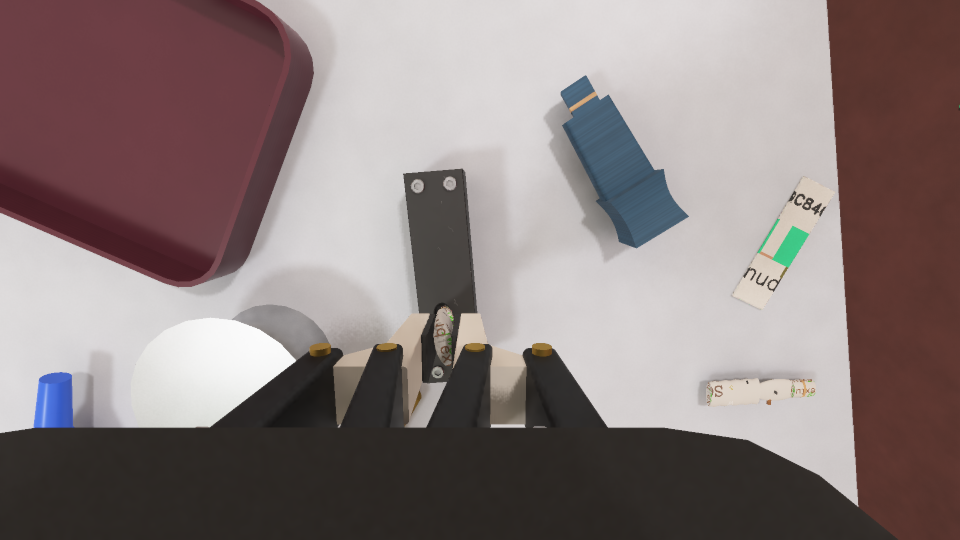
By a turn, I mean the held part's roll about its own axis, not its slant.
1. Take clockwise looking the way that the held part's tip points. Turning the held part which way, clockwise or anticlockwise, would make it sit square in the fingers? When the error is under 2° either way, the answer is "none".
clockwise
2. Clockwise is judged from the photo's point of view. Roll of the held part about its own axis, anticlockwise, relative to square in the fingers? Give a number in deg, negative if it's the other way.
12
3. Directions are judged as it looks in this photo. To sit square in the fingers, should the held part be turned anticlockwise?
no
